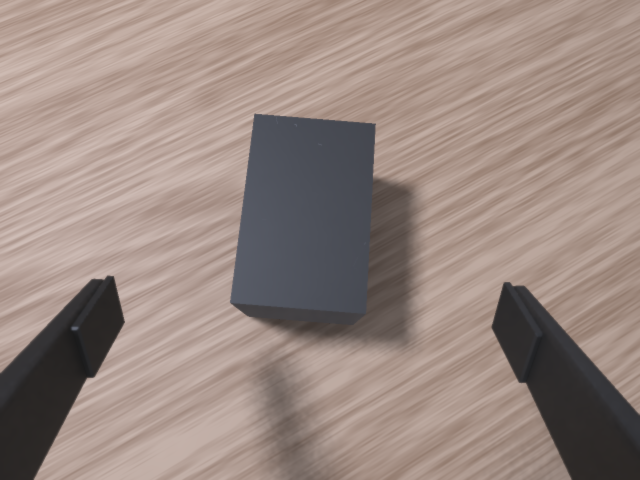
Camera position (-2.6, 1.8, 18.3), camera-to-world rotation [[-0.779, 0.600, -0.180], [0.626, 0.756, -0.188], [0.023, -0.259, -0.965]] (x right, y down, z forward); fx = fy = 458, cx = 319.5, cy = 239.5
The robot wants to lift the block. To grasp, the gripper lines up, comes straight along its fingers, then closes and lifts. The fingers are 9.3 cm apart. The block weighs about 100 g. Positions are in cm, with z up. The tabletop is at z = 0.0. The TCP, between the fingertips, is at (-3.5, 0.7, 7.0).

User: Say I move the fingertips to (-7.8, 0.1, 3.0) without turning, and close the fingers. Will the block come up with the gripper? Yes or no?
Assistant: No

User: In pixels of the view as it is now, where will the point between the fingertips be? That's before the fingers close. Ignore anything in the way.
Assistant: (395, 227)

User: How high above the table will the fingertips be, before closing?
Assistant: 3.0 cm
